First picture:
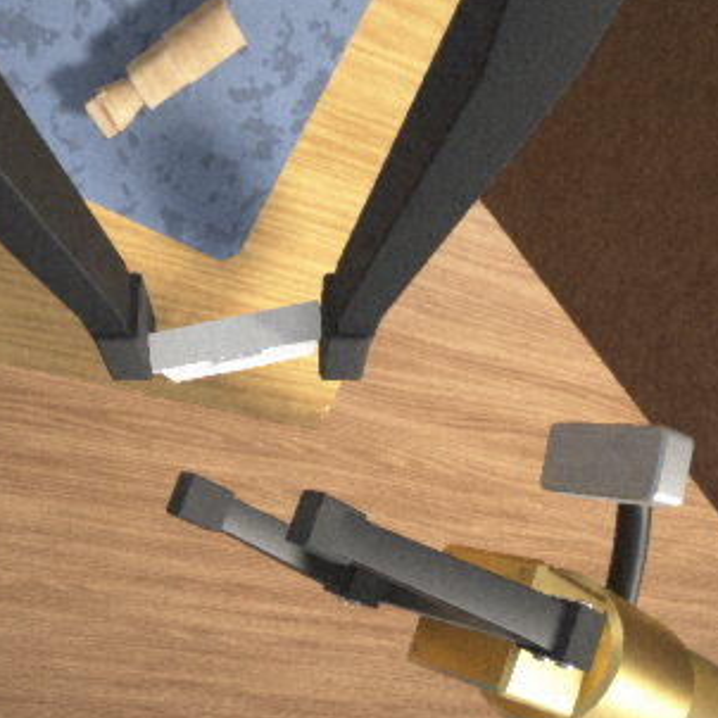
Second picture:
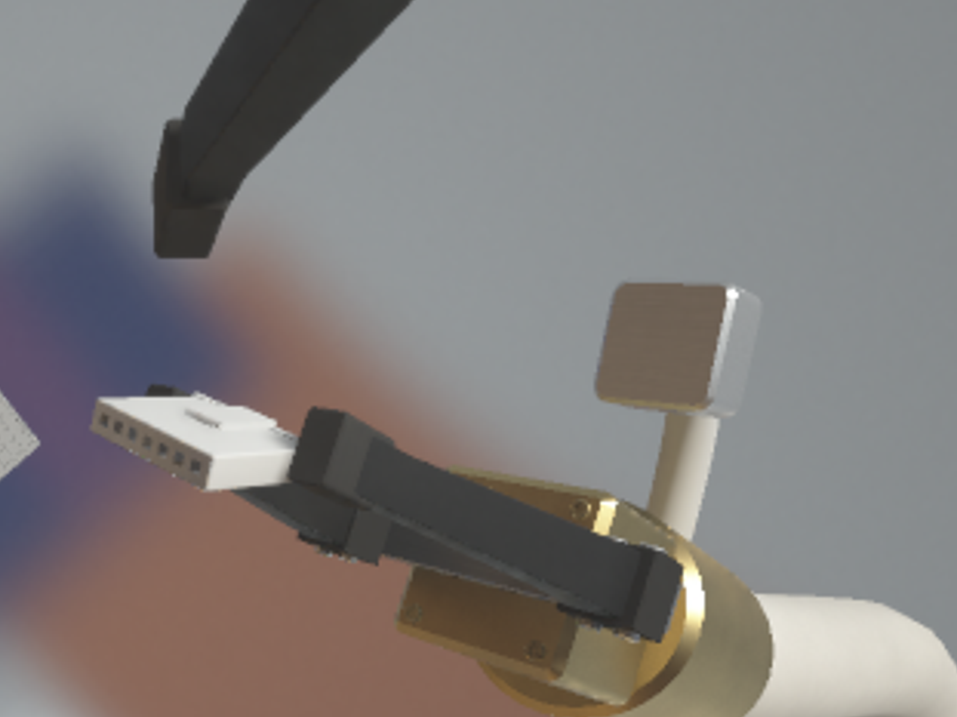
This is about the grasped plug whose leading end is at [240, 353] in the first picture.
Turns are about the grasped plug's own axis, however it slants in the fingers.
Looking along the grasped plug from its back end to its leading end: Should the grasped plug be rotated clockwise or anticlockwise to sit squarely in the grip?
Clockwise

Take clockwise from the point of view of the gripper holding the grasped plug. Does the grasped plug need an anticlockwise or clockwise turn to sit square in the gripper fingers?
Clockwise
